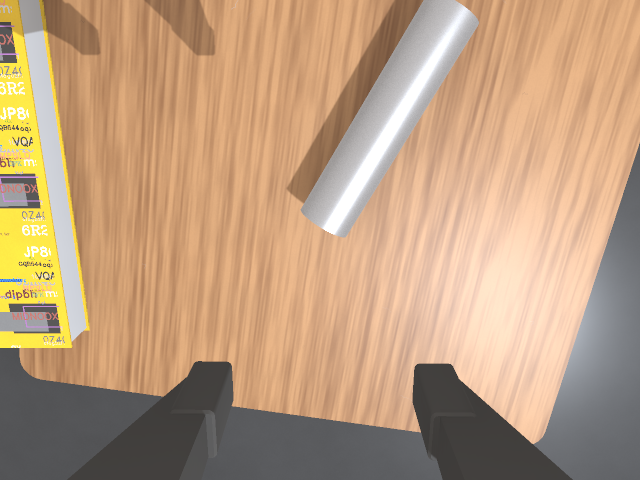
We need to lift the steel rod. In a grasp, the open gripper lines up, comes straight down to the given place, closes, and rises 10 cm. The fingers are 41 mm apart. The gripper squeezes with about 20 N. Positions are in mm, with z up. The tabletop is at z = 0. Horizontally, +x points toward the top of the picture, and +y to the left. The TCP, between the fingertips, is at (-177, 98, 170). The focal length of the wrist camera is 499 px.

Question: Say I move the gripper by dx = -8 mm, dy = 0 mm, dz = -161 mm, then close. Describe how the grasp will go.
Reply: A finger catches its edge, and pushes it aside.

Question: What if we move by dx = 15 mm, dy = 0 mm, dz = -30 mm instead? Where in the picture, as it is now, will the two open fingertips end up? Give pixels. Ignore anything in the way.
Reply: (249, 275) and (397, 276)

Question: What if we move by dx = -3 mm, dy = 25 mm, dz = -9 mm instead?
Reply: (138, 372) and (303, 374)

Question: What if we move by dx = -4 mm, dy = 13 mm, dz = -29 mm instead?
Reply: (208, 339) and (351, 341)

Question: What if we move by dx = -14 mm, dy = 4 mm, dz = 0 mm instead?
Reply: (220, 432) and (394, 434)

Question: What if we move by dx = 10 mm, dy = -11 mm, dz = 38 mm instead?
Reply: (256, 460) and (530, 463)

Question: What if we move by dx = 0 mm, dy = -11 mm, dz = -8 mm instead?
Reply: (282, 364) and (451, 366)

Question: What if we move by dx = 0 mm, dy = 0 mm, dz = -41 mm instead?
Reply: (256, 309) and (390, 310)
